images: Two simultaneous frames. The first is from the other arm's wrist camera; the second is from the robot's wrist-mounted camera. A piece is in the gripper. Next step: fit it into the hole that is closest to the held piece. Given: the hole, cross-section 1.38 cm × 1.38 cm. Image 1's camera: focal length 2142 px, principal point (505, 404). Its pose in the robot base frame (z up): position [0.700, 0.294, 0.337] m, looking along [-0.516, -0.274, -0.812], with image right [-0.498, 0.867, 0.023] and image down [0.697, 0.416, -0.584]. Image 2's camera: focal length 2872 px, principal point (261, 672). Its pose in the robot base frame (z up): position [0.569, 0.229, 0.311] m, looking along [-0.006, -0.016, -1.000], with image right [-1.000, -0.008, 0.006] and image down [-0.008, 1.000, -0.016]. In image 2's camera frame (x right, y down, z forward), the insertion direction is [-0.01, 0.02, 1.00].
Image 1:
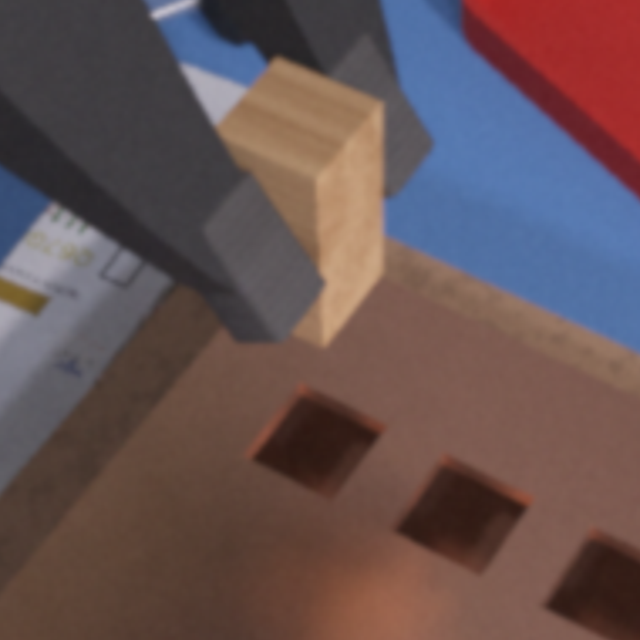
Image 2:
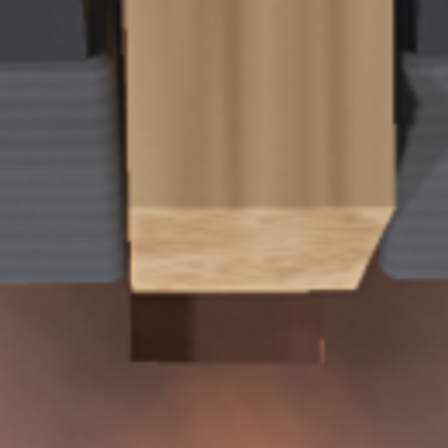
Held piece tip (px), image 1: (304, 287)
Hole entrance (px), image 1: (316, 440)
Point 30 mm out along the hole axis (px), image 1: (303, 297)
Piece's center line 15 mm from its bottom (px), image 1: (300, 202)
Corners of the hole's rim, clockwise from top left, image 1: (300, 382), (388, 425), (332, 501), (242, 455)
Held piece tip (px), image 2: (242, 179)
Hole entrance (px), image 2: (226, 267)
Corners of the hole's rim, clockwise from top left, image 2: (131, 170), (323, 172), (322, 364), (129, 362)
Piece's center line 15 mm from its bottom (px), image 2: (250, 130)
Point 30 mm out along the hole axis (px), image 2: (223, 190)
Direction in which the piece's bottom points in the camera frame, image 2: [-0.04, 0.01, 1.00]
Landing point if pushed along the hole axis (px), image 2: (242, 259)
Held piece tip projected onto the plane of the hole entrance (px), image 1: (317, 432)
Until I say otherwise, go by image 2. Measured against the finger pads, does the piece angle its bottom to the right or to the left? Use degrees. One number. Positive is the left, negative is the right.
+2
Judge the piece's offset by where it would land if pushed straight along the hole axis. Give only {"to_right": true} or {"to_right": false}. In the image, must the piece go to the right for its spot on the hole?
{"to_right": false}
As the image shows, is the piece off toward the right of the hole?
Yes
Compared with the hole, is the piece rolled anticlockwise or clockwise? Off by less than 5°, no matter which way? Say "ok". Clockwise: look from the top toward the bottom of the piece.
ok
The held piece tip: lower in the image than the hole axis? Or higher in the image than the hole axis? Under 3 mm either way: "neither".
neither
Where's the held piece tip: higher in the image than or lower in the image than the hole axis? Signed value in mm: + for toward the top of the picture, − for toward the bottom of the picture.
+0.6
